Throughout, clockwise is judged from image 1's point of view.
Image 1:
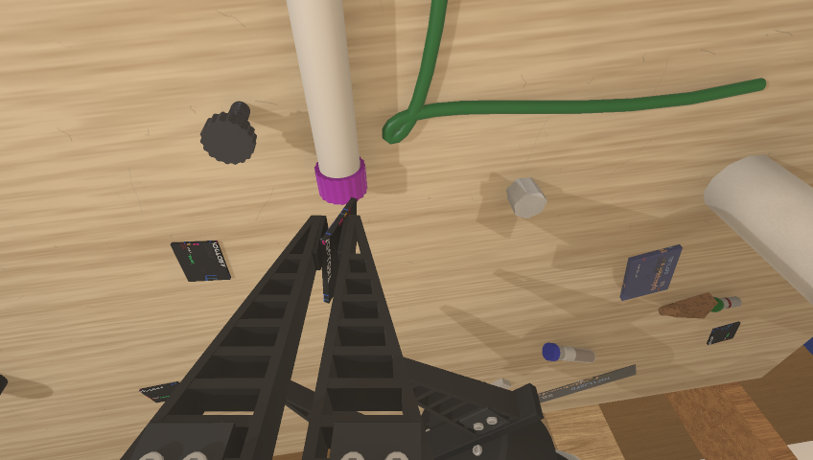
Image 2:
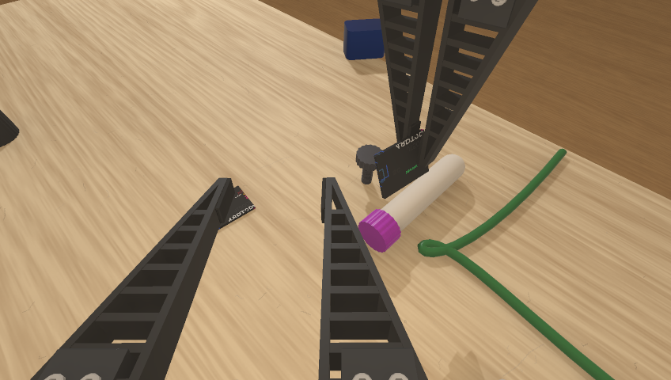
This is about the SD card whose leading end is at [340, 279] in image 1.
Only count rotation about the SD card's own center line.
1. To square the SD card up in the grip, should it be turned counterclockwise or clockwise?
Counterclockwise
